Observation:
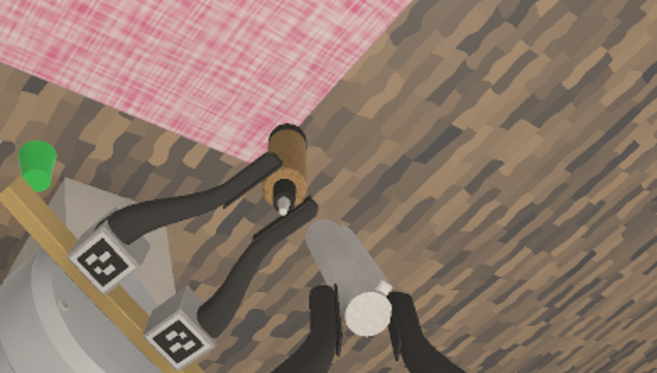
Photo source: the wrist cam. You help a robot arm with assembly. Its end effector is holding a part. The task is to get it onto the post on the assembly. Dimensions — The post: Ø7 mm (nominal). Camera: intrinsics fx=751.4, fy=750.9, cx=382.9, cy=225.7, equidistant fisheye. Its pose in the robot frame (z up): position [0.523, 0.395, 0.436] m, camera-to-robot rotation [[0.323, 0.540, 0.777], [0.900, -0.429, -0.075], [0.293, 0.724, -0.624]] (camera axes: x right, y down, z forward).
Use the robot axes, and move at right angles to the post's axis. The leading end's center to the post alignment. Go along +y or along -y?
-y
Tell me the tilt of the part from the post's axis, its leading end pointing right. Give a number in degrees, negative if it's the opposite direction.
-8
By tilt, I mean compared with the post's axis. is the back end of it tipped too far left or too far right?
right
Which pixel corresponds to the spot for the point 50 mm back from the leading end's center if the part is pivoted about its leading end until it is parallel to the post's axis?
(331, 331)
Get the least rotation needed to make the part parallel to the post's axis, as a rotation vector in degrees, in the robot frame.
[9, 1, 5]
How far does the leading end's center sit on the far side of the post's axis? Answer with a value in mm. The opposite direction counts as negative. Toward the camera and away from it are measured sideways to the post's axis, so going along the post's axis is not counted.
+5
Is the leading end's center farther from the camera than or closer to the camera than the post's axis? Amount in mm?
Farther, 5 mm
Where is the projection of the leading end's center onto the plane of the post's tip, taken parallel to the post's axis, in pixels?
(322, 228)
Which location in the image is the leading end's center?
(323, 236)
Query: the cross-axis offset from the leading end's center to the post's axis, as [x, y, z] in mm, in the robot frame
[-8.1, -7.3, -4.4]
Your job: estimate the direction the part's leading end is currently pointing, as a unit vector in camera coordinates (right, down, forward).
[-0.25, -0.28, 0.93]
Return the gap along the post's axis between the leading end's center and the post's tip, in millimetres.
6 mm
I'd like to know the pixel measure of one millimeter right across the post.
3.7
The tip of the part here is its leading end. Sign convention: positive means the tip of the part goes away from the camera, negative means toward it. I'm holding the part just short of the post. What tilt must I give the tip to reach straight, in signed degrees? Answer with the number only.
-6
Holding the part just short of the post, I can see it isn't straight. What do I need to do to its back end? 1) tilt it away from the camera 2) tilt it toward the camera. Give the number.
1
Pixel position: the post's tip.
(283, 212)
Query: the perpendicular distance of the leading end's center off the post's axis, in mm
12 mm
